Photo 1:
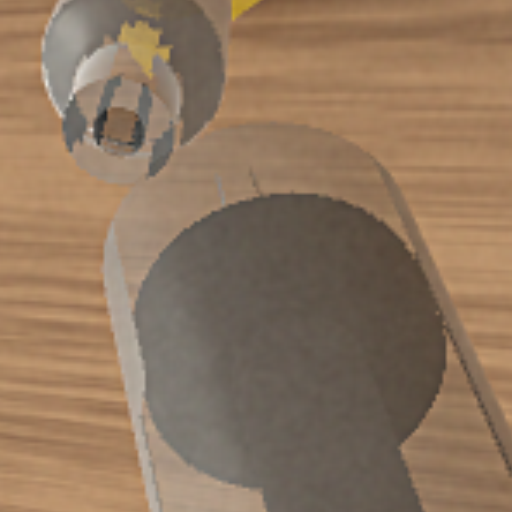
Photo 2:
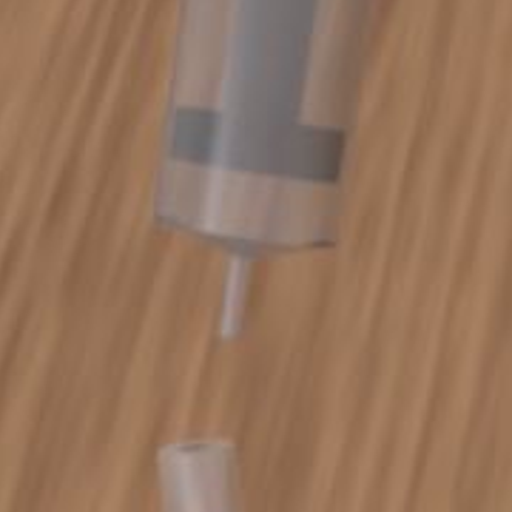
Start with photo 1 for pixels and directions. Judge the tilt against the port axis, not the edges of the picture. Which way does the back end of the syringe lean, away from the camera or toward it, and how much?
Away from the camera, 9.3 degrees.
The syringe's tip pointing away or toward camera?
toward
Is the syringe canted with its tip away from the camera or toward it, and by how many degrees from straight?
Tip toward the camera, 9.3°
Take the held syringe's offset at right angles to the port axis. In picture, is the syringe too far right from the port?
Yes
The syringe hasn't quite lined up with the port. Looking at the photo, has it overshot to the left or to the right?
It has overshot to the right.
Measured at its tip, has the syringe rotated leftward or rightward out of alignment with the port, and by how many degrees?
Leftward, 11.9°
